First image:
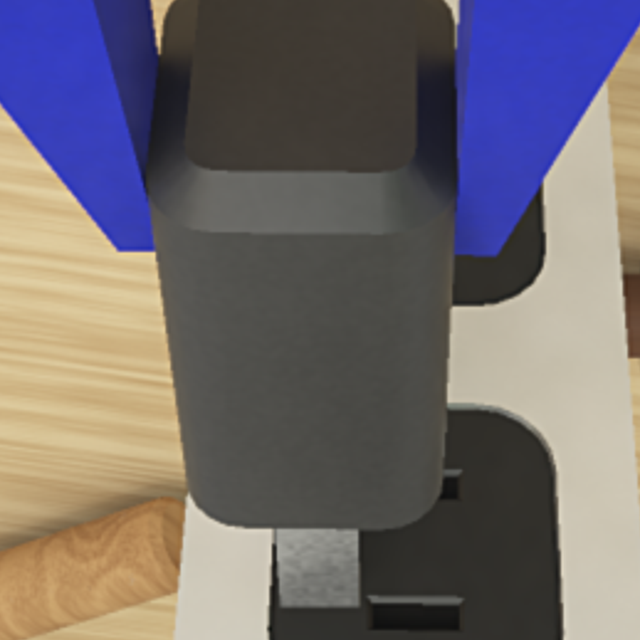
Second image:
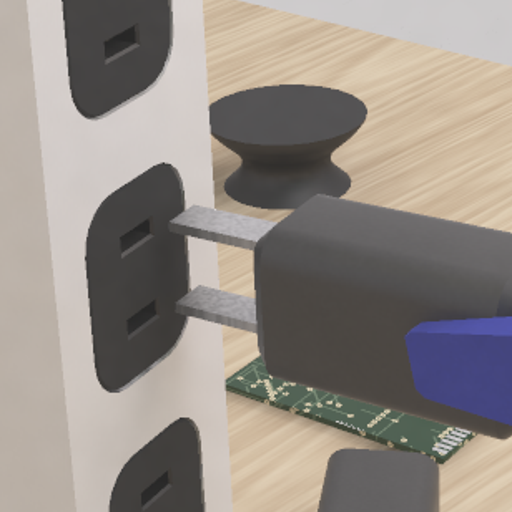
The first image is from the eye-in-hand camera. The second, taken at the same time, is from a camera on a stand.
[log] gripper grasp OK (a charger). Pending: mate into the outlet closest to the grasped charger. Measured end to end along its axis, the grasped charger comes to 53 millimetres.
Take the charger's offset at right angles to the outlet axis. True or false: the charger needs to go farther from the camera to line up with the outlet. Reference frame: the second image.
False
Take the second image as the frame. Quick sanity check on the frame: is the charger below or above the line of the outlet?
Above
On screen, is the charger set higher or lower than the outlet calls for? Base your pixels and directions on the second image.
higher
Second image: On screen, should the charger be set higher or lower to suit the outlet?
lower
